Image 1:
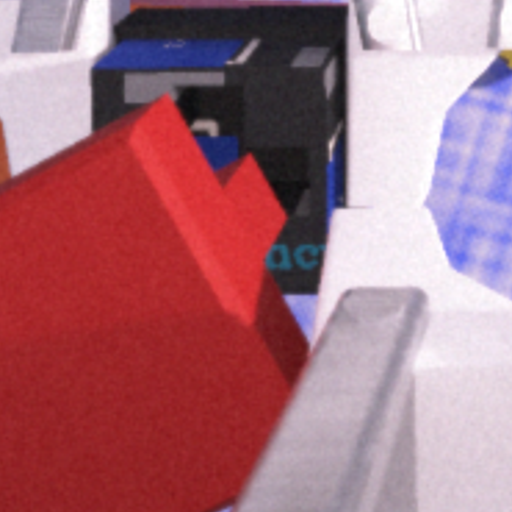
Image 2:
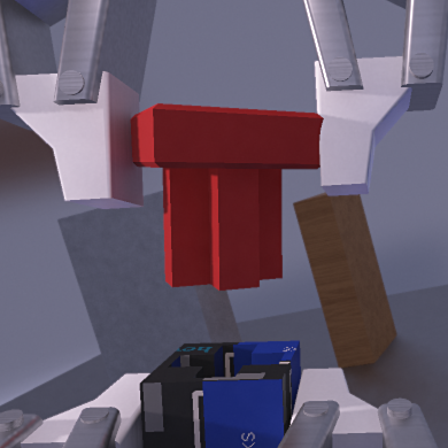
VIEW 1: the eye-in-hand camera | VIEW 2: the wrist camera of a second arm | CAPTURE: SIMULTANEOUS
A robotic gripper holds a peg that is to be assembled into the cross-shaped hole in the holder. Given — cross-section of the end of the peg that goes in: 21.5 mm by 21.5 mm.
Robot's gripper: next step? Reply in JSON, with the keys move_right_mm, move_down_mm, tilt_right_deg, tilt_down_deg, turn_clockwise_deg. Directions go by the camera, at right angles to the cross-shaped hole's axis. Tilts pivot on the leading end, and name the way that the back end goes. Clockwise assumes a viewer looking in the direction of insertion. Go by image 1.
{"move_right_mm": 0.0, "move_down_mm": 0.0, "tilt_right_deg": 2, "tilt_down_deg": 0, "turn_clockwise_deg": 28}

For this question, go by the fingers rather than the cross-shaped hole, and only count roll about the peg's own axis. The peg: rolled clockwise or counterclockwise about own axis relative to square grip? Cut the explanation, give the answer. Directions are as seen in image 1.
Counterclockwise
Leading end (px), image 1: (174, 235)
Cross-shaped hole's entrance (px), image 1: (210, 182)
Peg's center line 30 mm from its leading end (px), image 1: (74, 367)
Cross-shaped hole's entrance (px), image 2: (228, 359)
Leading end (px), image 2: (224, 279)
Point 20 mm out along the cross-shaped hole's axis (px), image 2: (223, 262)
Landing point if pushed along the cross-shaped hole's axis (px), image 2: (228, 359)
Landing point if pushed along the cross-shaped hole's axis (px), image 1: (210, 182)
